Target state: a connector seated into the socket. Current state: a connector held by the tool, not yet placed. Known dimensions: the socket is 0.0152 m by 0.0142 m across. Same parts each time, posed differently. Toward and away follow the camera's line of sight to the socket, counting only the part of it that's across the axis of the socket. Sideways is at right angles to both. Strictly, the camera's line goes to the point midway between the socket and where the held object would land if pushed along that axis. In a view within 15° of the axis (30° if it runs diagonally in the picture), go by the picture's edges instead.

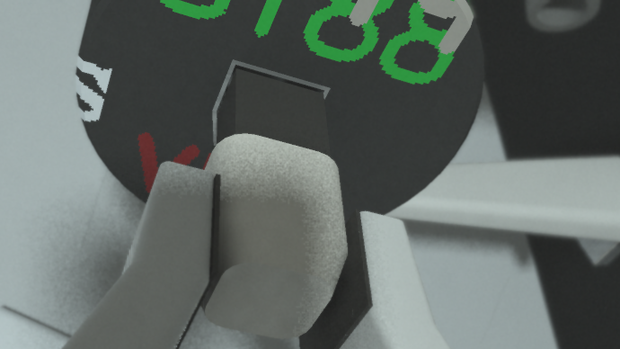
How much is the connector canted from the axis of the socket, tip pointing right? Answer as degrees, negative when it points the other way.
0

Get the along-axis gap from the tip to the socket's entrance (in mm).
0.5 mm

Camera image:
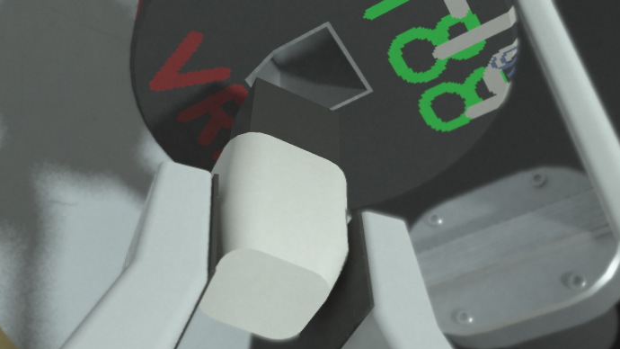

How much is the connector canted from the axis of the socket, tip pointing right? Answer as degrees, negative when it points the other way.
3

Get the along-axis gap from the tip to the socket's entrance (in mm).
9.0 mm

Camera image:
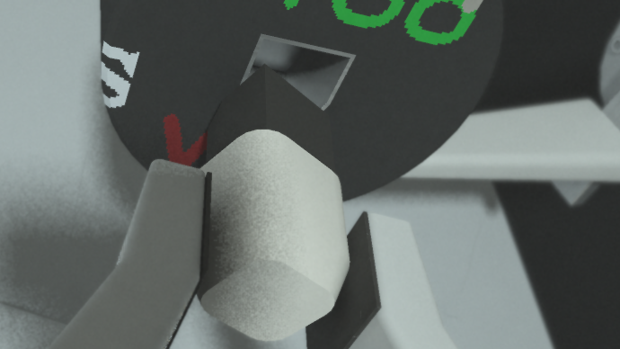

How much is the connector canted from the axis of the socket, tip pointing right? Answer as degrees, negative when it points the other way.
7

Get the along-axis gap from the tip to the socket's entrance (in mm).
3.5 mm

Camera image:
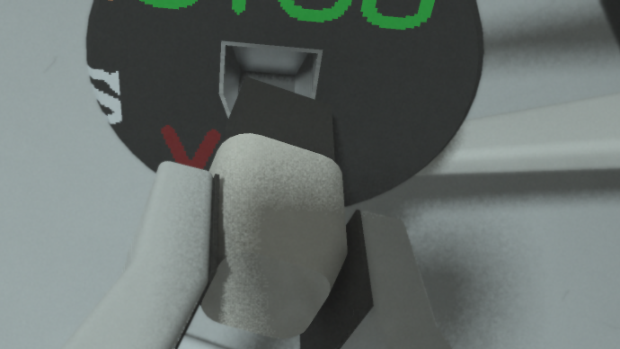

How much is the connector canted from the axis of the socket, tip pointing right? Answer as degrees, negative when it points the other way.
-1

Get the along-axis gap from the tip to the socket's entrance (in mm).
6.4 mm

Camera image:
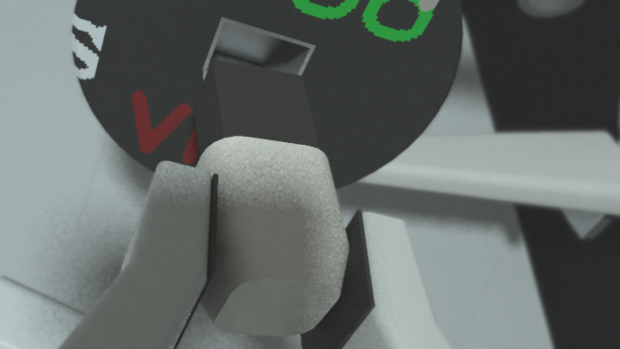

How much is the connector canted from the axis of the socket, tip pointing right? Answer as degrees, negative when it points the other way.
-7

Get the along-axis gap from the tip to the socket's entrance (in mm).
10.0 mm

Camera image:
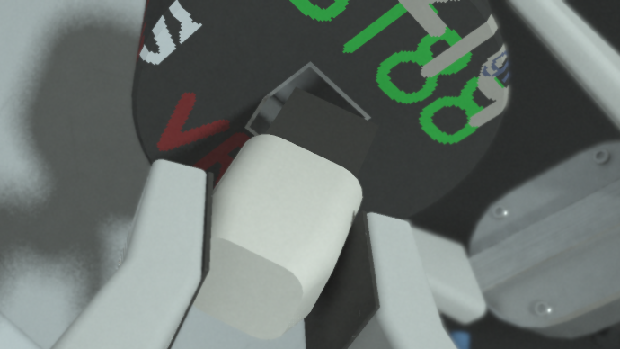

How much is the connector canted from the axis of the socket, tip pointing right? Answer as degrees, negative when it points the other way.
19

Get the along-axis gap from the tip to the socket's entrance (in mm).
8.8 mm

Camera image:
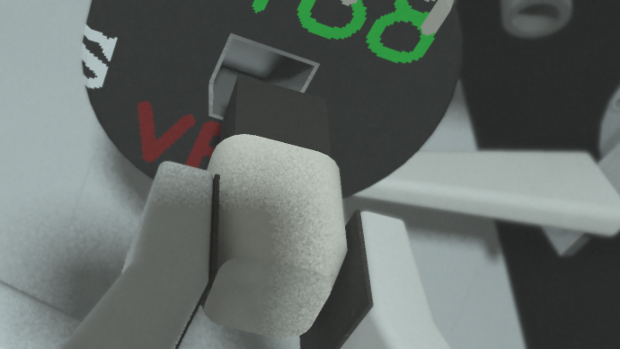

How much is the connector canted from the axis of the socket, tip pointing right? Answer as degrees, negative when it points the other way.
1

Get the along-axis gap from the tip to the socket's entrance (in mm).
10.5 mm

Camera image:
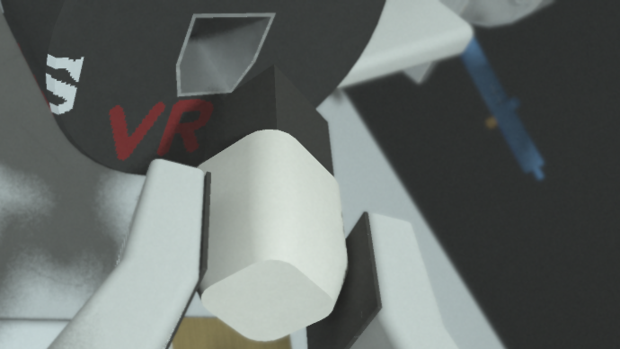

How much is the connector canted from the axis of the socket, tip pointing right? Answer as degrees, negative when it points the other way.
20

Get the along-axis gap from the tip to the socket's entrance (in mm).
15.0 mm
